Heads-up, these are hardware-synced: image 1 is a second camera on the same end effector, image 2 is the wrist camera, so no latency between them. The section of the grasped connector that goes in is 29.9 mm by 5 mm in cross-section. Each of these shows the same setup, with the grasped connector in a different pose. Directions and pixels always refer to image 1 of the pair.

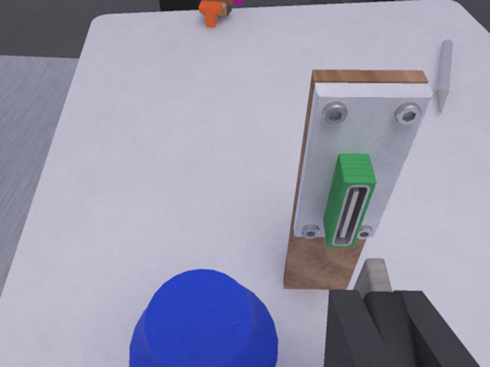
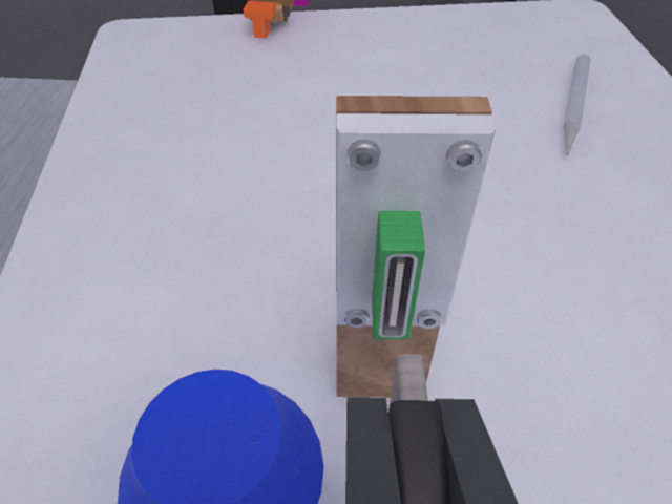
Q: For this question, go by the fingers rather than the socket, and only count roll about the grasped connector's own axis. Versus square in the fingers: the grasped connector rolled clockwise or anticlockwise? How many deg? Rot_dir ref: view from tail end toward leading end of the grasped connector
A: 0°

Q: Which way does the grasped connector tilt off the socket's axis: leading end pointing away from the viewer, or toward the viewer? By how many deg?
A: 0°

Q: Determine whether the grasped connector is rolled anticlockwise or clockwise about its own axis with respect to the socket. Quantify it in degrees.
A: 0°

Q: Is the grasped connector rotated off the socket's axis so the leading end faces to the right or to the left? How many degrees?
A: 0°
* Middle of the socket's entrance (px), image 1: (349, 218)
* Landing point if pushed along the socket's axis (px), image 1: (349, 218)

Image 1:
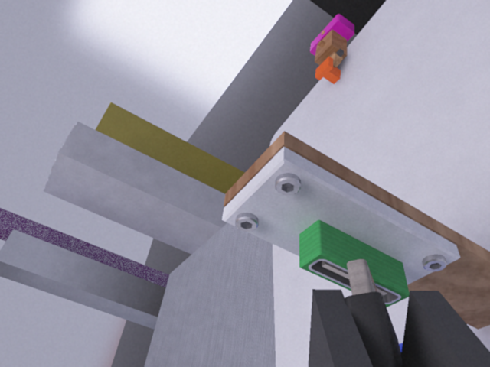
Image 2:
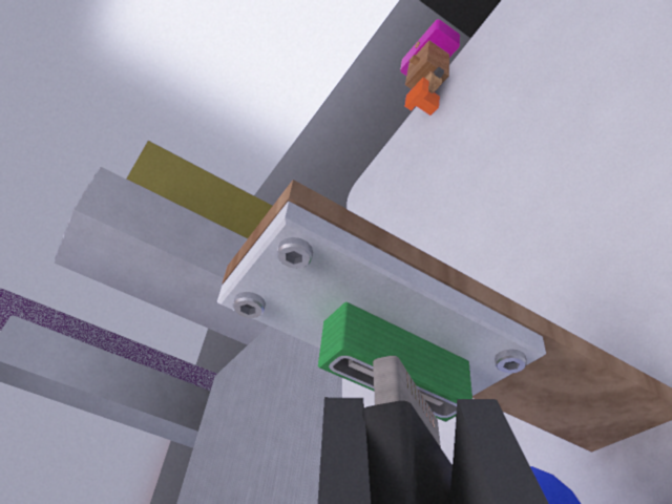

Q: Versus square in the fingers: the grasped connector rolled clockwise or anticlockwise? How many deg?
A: Anticlockwise, 23°

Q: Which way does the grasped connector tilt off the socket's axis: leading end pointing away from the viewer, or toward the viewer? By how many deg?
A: Toward, 4°

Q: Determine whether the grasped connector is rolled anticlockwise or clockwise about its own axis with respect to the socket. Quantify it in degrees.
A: Clockwise, 35°

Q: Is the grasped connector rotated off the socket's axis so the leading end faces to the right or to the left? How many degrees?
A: Left, 3°
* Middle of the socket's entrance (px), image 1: (356, 282)
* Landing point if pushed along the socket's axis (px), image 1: (365, 278)

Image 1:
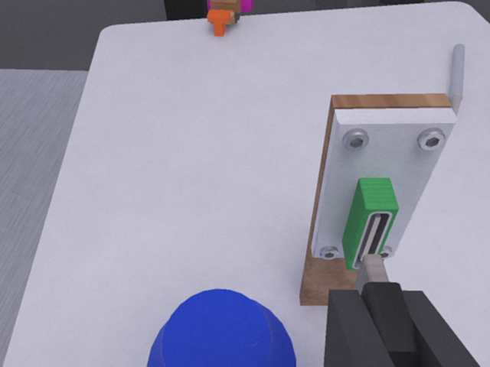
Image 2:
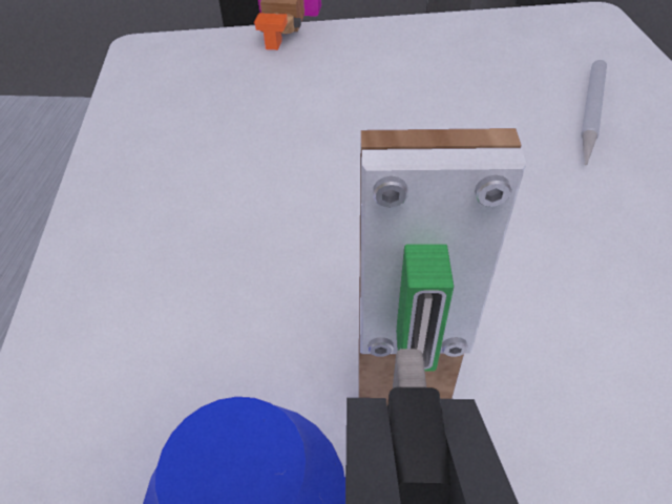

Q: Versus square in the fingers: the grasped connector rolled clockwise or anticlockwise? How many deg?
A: 0°

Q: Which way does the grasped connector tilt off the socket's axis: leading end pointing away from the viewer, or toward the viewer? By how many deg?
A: Away, 8°

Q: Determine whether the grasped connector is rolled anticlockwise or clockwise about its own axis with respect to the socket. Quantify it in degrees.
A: Clockwise, 1°

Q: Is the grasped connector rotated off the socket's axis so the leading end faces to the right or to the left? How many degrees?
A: Left, 2°
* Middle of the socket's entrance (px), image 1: (370, 242)
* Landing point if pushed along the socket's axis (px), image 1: (352, 240)

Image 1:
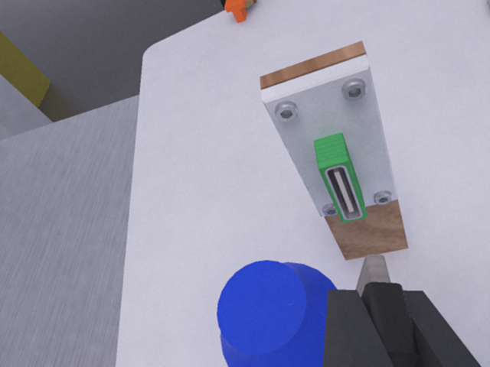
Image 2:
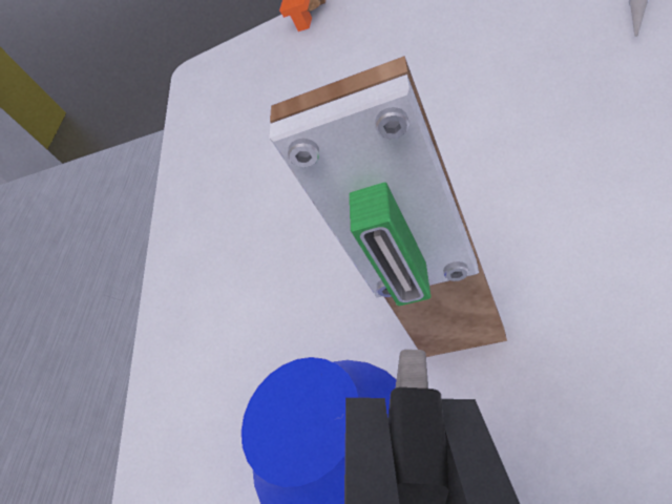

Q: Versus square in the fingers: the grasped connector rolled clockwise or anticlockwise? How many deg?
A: 0°

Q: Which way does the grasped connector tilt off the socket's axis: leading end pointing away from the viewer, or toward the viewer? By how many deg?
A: Away, 13°

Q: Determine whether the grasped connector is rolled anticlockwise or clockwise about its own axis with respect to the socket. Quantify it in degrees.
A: Clockwise, 23°

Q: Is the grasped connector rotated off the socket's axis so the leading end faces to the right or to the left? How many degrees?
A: 0°
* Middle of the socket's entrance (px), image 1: (345, 195)
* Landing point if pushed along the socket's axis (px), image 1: (344, 195)

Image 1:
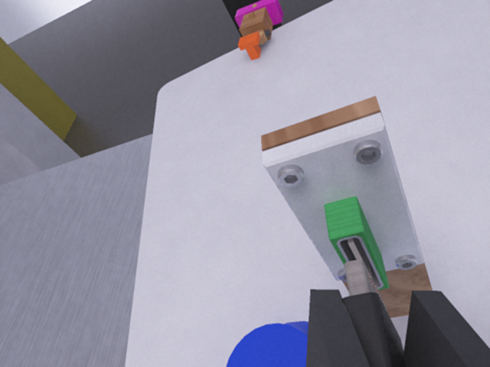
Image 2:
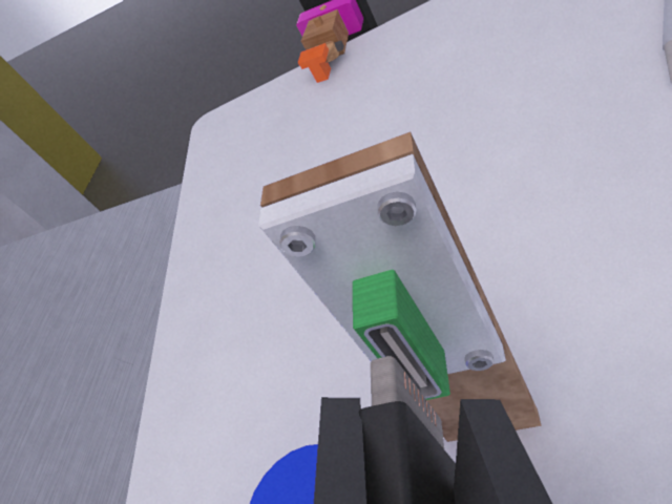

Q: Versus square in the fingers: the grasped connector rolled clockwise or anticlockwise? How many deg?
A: Anticlockwise, 26°

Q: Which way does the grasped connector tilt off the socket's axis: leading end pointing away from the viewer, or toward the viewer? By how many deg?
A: 0°

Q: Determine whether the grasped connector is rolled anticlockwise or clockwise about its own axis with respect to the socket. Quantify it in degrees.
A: 0°

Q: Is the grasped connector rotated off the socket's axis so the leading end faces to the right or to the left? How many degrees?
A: 0°
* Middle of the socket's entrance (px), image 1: (361, 265)
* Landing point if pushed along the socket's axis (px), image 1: (362, 265)
